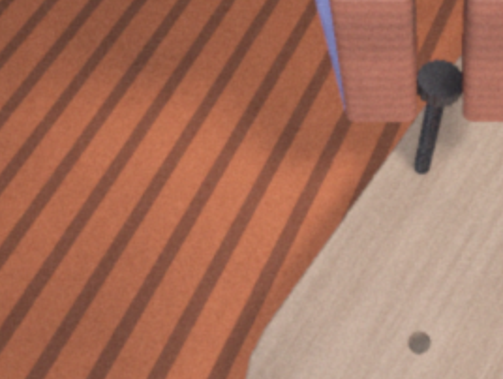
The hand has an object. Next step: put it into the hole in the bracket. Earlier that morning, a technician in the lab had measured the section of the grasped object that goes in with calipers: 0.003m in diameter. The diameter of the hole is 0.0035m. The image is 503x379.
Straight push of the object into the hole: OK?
No. Swing the object's upper end 7° to the left, pivoting on its tip. Move the object 1.6 mm to the left and 30.4 mm nearer to the camera. Then slide it straight in.

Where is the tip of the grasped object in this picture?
(421, 167)

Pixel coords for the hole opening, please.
(419, 342)

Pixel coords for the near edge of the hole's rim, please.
(419, 354)

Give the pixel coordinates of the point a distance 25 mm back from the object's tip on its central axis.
(439, 86)

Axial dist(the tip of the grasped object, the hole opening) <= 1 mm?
yes

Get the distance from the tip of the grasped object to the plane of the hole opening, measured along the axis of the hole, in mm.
0.3 mm

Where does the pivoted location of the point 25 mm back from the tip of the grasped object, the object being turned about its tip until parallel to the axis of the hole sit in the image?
(418, 85)

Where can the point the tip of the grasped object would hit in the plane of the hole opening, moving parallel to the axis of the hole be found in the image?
(421, 168)

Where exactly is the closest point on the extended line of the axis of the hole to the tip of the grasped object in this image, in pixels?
(419, 341)
